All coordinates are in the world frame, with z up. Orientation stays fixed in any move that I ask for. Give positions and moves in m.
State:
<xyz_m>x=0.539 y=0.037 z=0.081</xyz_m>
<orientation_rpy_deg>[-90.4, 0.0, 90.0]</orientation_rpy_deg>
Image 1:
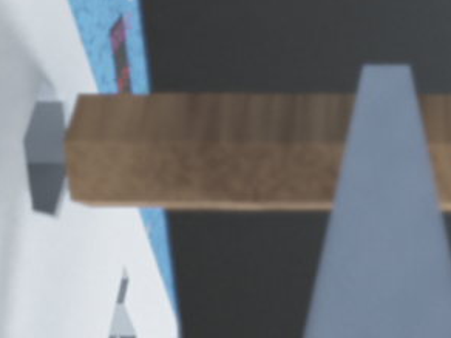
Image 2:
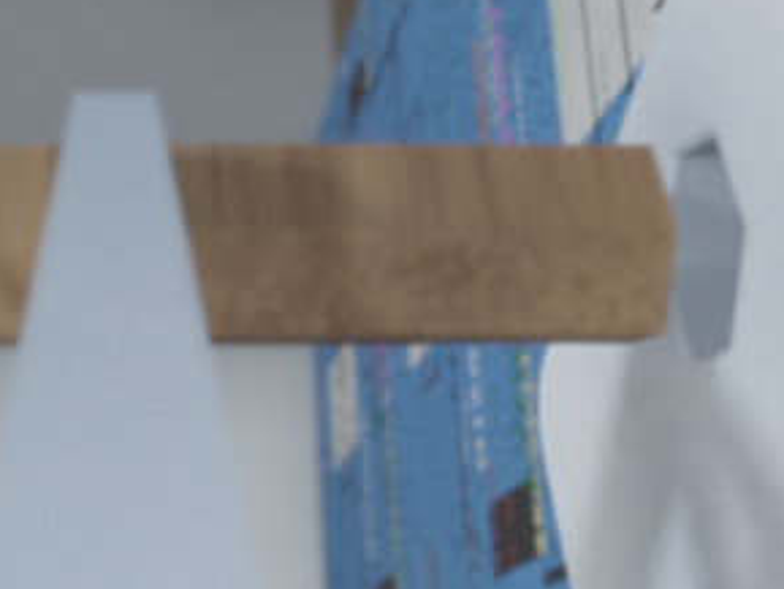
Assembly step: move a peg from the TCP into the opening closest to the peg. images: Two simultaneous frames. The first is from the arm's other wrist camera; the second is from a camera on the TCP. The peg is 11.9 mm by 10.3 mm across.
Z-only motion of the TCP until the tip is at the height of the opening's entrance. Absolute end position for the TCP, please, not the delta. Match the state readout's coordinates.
x=0.539 y=0.037 z=0.078
